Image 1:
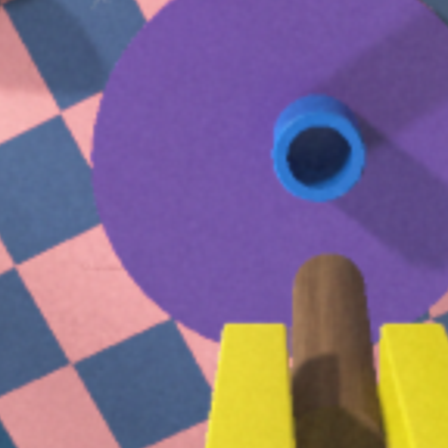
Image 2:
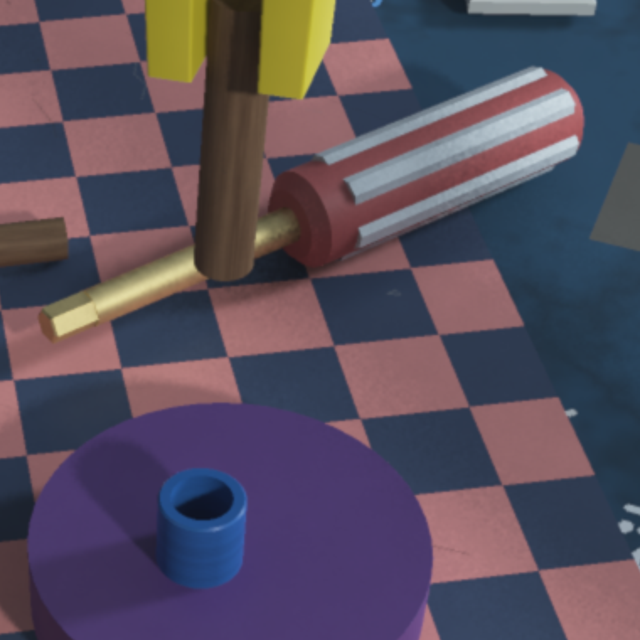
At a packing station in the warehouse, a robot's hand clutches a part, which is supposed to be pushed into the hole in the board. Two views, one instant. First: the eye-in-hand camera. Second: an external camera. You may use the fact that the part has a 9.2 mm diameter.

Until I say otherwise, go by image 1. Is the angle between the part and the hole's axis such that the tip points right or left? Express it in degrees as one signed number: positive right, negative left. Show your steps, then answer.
Tip at (329, 287)
30 mm back along its center line: (333, 382)
If it were straight, that would be at (339, 382)
The difference has a component of 5.9 px left
At about 9.52 px/mm, that's 5.9 / 9.52 = 0.6 mm
Its rear end leans asin(0.6 / 30) = 1° that way, so its tip points right
So: +1

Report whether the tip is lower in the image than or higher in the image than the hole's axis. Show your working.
Tip at (329, 287), hole at (319, 157)
Gap along the axis ≈ 45.6 mm
Pushed straight in, it lands at (319, 193)
Its miss has a component of 36.4 px down in the image
Scale that way ≈ 5.98 px/mm
Offset = 36.4 / 5.98 = 6.1 mm
So: Lower

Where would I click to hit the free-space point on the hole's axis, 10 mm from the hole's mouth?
(321, 172)

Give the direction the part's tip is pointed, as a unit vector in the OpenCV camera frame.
[0.05, -0.26, 0.96]

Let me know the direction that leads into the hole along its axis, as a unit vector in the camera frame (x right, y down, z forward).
[0.03, -0.26, 0.97]

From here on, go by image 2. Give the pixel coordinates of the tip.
(223, 261)

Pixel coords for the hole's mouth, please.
(202, 497)

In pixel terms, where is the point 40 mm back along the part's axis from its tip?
(241, 31)

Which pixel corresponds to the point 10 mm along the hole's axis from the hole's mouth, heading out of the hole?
(204, 455)

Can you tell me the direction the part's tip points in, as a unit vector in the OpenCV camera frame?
[0.00, 0.68, 0.74]

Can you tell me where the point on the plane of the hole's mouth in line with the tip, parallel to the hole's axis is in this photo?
(211, 473)

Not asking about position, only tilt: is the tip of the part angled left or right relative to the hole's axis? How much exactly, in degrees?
Left, 1 degree
